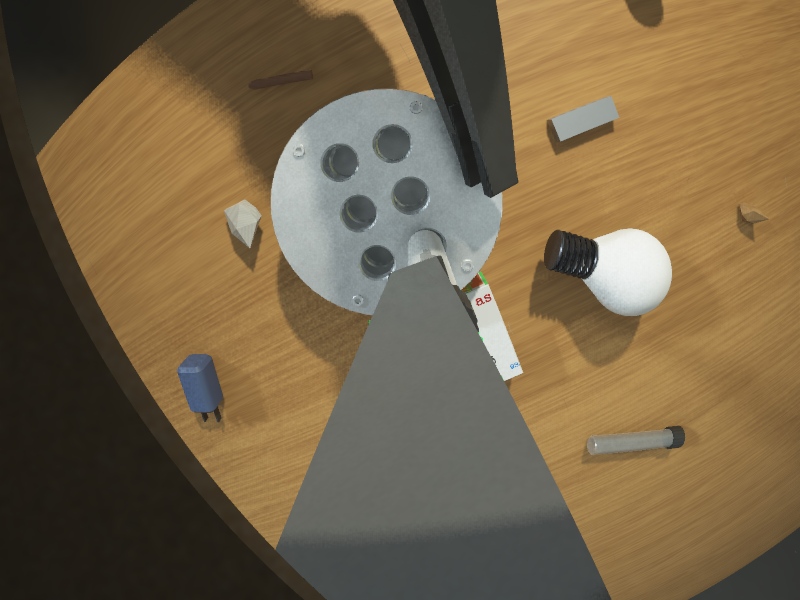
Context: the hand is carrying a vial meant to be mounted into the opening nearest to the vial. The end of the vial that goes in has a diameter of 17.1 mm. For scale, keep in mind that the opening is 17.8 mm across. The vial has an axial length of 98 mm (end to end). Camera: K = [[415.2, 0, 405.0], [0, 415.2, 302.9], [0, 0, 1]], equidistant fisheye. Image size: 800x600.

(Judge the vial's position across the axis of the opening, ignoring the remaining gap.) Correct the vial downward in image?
Yes

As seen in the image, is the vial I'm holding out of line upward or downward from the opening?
upward

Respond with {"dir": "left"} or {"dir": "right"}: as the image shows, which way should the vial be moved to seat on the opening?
{"dir": "right"}

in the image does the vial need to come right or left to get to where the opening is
right

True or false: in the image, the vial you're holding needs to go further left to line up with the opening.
False
